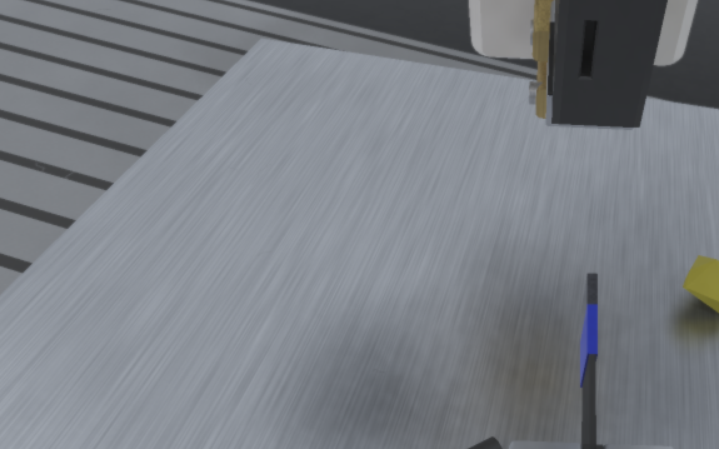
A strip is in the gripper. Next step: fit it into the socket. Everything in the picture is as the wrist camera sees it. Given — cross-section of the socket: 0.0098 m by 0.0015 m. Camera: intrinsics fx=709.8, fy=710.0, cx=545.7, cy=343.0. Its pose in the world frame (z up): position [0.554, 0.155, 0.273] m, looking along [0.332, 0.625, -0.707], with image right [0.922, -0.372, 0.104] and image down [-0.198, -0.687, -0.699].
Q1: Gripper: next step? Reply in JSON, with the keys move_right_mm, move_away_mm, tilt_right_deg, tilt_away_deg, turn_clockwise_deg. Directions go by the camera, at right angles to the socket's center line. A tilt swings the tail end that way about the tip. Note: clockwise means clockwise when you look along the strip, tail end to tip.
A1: {"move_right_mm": 0.0, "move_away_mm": 0.0, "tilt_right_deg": 0, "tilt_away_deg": 0, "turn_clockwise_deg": 0}

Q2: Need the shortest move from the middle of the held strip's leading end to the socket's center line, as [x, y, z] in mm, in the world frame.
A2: [0.0, 0.0, 0.0]

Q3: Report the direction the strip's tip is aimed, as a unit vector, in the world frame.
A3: [0.35, 0.88, 0.32]

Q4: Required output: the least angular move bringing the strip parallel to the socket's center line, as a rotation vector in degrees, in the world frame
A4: [0, 0, 0]
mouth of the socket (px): (588, 51)
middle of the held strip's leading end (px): (588, 294)
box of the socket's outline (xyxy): [580, 21, 597, 78]
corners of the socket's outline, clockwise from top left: (586, 21), (597, 22), (590, 78), (580, 77)
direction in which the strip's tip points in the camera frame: [0.03, -0.90, 0.44]
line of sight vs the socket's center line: 41.4°
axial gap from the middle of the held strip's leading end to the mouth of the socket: 40.3 mm
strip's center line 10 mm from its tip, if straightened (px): (588, 371)
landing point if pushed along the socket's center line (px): (588, 51)
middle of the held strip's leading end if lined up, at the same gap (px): (588, 294)
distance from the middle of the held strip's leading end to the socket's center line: 0.0 mm
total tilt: 0.0°
